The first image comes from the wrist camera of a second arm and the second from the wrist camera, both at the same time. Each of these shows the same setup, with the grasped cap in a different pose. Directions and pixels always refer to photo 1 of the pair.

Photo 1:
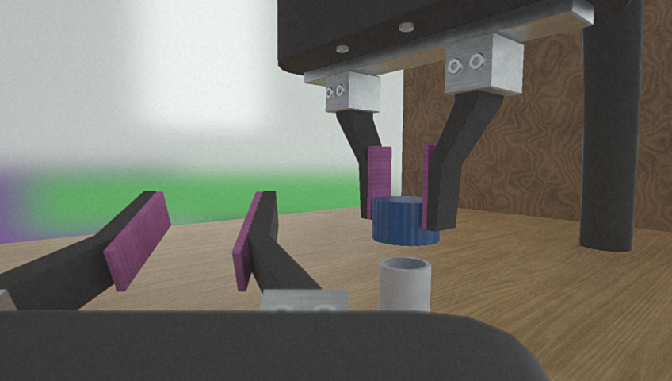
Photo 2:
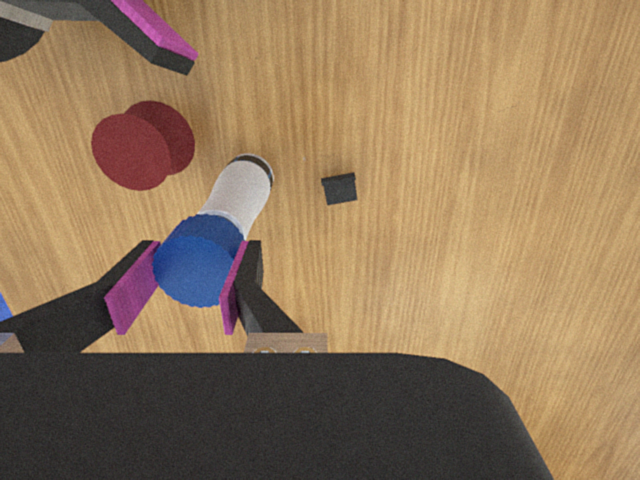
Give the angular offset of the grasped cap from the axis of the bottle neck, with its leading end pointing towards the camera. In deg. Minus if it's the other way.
0

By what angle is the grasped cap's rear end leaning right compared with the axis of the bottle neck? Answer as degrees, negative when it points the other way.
0

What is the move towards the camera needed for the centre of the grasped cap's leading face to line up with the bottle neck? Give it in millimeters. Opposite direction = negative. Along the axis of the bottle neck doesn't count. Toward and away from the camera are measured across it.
0

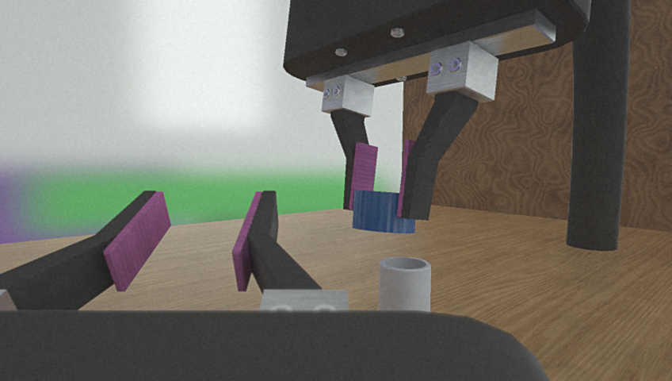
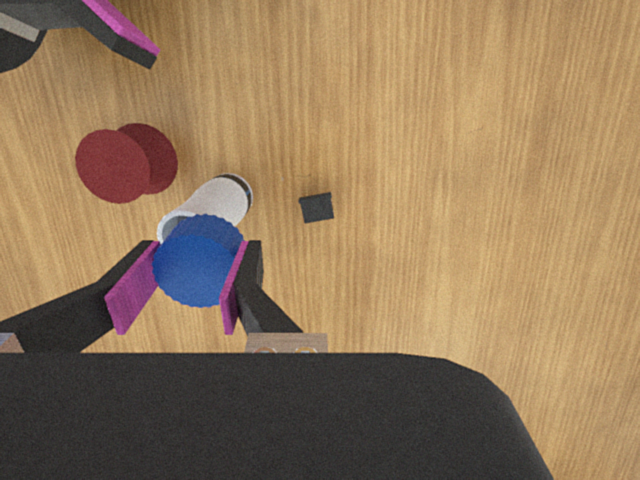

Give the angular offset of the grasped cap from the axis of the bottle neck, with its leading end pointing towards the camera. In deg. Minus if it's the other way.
7

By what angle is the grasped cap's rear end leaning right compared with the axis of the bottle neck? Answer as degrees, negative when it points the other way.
3

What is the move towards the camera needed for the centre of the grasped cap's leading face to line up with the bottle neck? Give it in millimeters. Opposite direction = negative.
9
